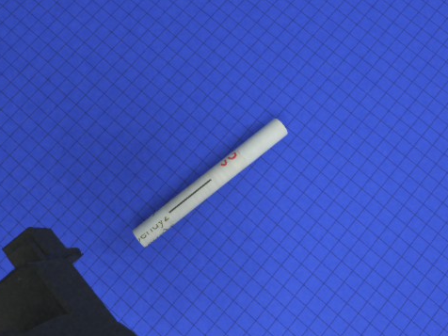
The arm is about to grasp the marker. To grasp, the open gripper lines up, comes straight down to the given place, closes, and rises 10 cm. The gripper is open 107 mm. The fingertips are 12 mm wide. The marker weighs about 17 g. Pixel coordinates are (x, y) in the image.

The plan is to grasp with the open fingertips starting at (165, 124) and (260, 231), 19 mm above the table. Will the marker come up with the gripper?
No
